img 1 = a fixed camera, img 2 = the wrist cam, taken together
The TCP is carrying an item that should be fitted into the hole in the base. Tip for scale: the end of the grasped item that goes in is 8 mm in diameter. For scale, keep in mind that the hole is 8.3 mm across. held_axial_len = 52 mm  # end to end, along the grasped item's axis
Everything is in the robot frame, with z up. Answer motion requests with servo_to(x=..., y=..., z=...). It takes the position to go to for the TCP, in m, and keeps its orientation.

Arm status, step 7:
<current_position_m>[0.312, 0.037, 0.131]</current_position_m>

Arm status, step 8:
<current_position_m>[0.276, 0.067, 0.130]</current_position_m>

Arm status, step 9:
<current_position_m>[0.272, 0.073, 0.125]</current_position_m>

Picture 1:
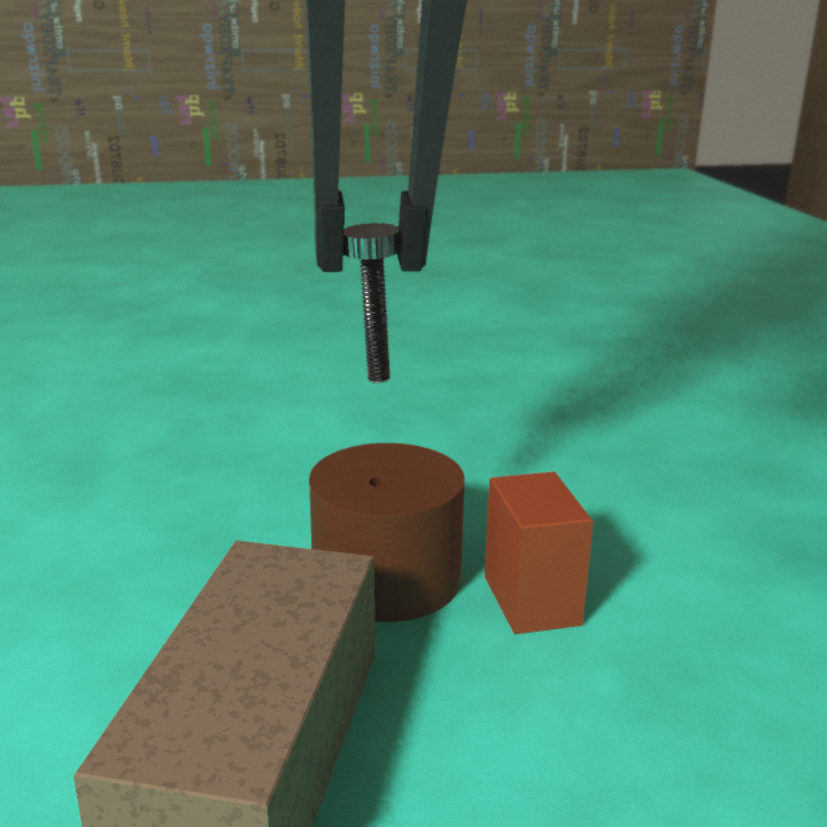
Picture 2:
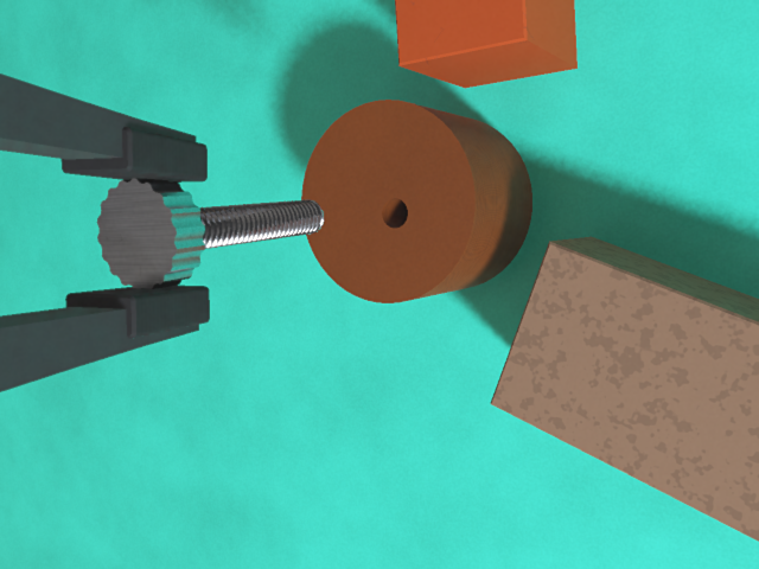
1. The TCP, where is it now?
[0.272, 0.073, 0.125]
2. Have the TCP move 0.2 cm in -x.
servo_to(x=0.270, y=0.073, z=0.125)
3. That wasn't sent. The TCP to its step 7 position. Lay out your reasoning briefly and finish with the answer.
Now at [0.272, 0.073, 0.125]
Move by [0.040, -0.036, 0.006]
x: 0.272 + 0.040 = 0.312
y: 0.073 - 0.036 = 0.037
z: 0.125 + 0.006 = 0.131
Answer: servo_to(x=0.312, y=0.037, z=0.131)
